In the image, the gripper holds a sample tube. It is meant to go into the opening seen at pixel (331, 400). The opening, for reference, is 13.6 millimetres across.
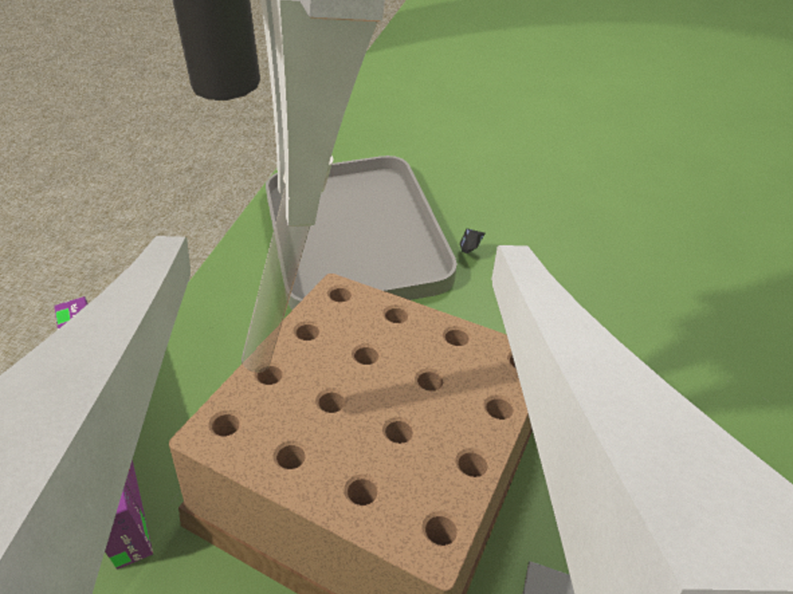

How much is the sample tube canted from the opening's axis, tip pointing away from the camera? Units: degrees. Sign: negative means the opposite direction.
-1
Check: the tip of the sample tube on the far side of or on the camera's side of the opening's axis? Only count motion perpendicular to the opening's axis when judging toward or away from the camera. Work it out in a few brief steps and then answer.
Tip at [255, 362], opening at [331, 400]
Gap along the axis ≈ 43.8 mm
Pushed straight in, it lands at [262, 425]
Its miss has a component of 19.3 px towards the camera
Scale that way ≈ 1.56 px/mm
Offset = 19.3 / 1.56 = 12.4 mm
So: Camera's side
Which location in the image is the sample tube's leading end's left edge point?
[242, 361]
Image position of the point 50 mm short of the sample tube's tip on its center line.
[279, 276]
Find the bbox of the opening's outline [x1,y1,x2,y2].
[318, 390, 344, 410]
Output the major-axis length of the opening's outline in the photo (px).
27 px
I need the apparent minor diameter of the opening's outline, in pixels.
20 px
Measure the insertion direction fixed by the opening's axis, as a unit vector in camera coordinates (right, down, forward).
[-0.01, 0.78, 0.62]
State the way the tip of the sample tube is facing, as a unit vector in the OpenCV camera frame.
[-0.27, 0.78, 0.57]
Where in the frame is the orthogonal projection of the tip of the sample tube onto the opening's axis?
[330, 338]
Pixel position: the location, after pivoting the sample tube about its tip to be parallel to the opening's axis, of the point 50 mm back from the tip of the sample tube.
[245, 275]
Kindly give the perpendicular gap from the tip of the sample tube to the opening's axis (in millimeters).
37.2 mm
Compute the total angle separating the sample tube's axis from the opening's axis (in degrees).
15°
